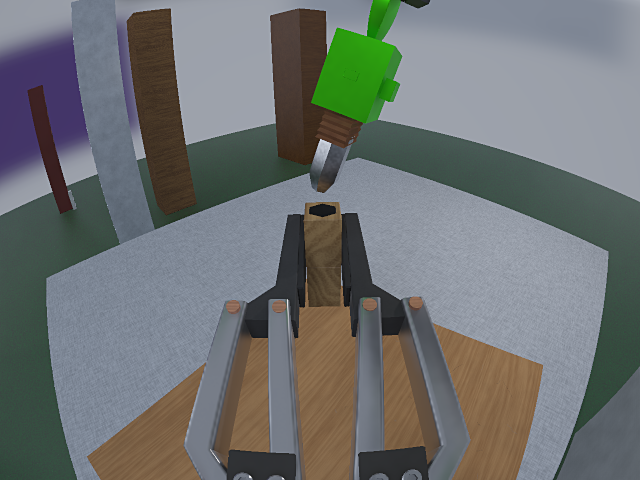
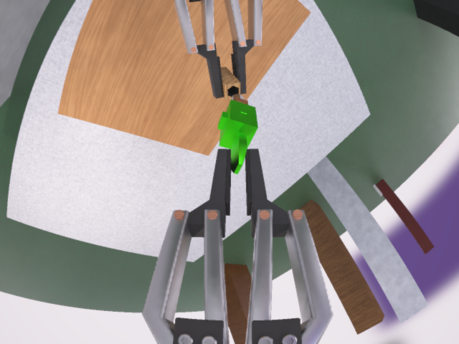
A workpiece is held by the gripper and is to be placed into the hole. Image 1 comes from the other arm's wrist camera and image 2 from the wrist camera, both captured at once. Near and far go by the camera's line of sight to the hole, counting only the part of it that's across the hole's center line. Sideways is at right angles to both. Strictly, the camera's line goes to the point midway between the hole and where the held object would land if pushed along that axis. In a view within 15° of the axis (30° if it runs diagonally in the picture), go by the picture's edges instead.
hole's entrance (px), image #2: x=233, y=91
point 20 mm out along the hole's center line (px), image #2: x=241, y=101
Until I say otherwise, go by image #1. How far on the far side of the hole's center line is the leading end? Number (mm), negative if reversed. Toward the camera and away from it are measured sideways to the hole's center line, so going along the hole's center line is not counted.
+1.1
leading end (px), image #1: x=319, y=189
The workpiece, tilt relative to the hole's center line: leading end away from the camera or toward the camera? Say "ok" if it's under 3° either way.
ok
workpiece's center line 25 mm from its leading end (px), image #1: x=340, y=128
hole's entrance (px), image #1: x=322, y=210
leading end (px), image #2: x=237, y=96
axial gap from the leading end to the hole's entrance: 8.4 mm
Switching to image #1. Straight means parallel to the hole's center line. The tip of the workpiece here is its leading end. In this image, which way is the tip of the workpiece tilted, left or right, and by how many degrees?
Left, 19 degrees
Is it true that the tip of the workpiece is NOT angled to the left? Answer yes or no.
no
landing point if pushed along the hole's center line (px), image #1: x=319, y=208
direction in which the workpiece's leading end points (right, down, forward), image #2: [0.02, -0.72, 0.69]
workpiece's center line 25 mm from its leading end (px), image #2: x=237, y=111
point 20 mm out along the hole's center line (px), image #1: x=321, y=161
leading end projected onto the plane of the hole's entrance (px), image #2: x=234, y=92
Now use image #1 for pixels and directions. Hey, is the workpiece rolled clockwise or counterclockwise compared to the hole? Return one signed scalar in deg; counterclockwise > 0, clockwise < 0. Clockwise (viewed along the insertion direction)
-21
